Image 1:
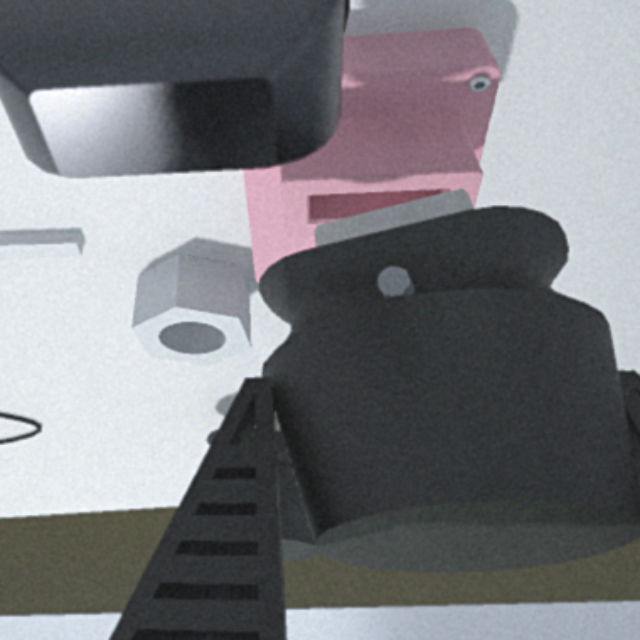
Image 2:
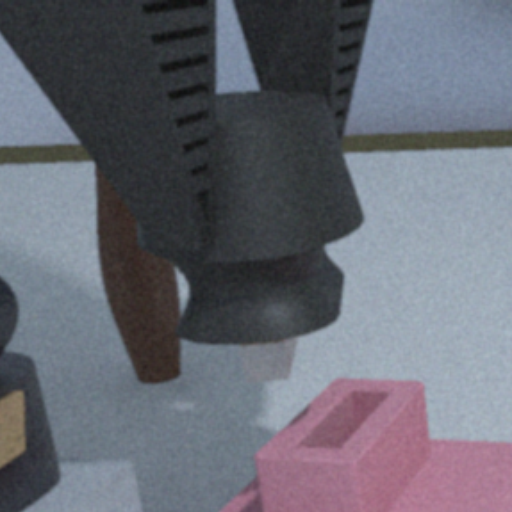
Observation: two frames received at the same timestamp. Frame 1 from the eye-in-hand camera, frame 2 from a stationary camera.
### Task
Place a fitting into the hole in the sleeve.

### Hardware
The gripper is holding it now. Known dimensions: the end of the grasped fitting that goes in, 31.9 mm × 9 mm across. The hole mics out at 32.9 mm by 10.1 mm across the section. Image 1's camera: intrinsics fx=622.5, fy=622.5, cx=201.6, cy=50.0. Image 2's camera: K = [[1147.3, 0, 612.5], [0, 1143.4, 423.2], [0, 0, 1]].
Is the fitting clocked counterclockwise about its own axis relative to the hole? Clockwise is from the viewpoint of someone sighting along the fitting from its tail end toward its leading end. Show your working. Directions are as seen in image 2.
Across its leading end, its midline runs from [254, 358] to [294, 355]
Matched to the hole, that would run from [256, 356] to [292, 357]
So it's rolled about 20° counterclockwise
=> yes
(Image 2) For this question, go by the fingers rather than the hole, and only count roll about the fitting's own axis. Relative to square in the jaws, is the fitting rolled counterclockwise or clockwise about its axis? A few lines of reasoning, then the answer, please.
Across its leading end, its midline runs from [254, 358] to [294, 355]
Square in the fingers, that would run from [256, 356] to [292, 357]
So it's rolled about 20° counterclockwise
=> counterclockwise
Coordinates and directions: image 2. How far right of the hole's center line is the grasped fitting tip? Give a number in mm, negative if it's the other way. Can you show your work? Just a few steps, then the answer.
Leading end at [274, 356], hole at [344, 415]
Gap along the axis ≈ 13.8 mm
Pushed straight in, it lands at [283, 414]
Its miss has a component of 60.4 px left
Scale that way ≈ 4.59 px/mm
Offset = 60.4 / 4.59 = 13.2 mm
=> -13.2
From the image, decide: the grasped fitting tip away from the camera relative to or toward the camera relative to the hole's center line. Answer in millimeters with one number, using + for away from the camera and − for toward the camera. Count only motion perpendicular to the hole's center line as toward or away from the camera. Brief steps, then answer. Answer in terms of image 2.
Image 2: leading end at [274, 356], hole at [344, 415]
Image 1: leading end at [392, 218], hole at [378, 206]
Let g be the gap along the axis, d the offset away from image 2's camera, and s the offset to the right in image 2
s ≈ -13.2 mm
In image 2 it looks 14.9 mm out along the axis: 0.93 g + 0.38 d + 0.01 s = 14.9
In image 1 it looks 2.3 mm across the axis (right is positive): 0.97 d + 0.26 s = 2.3
Solving: g = 13.7 mm, d = 5.9 mm
=> +5.9
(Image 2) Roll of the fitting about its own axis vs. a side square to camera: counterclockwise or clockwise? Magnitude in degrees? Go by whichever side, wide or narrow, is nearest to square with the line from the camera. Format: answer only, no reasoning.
clockwise, 8°
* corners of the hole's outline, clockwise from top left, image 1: [309, 196], [451, 190], [446, 216], [309, 222]
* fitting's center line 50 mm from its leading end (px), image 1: [461, 504]
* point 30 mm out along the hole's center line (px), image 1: [405, 328]
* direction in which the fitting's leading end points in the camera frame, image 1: [0.03, -0.63, 0.77]
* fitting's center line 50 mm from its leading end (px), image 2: [239, 126]
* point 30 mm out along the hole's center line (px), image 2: [327, 287]
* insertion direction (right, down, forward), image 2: [0.03, 0.92, 0.40]
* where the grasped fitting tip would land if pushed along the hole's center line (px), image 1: [380, 167]
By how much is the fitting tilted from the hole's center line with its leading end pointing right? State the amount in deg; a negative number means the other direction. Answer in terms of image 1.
0
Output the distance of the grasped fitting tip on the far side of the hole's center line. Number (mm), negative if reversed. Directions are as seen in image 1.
-14.2
